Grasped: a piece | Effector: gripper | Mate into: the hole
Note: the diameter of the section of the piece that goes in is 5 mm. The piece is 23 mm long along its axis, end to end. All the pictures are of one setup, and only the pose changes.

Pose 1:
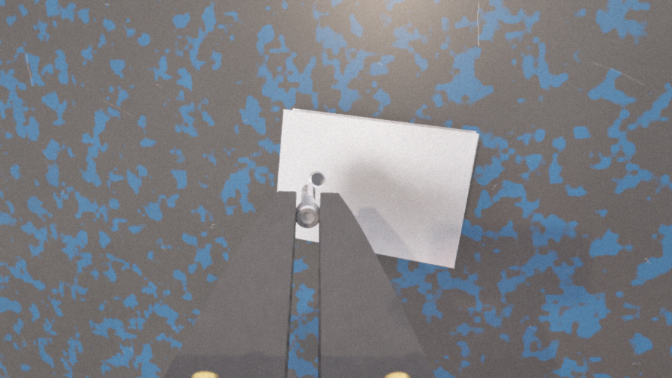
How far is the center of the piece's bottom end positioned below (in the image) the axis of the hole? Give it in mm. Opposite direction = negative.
-2.3

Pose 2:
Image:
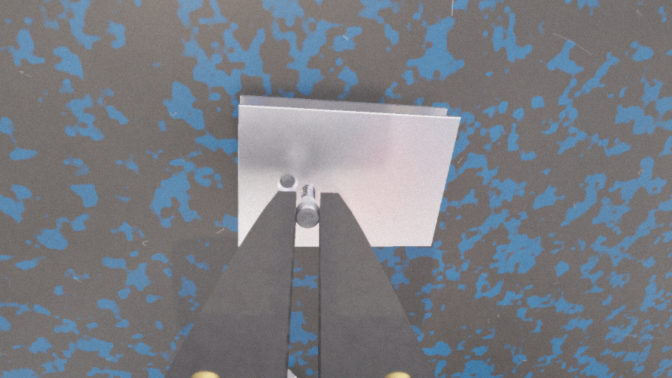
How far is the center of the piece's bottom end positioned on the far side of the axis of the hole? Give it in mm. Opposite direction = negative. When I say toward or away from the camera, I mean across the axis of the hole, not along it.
1.3
